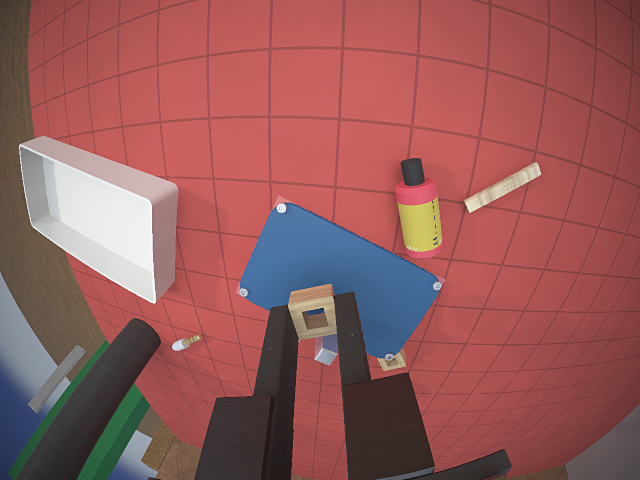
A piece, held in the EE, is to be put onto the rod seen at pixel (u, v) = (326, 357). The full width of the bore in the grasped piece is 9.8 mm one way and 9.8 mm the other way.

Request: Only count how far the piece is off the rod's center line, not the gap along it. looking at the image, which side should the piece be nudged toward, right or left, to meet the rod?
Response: right
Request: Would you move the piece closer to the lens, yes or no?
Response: No
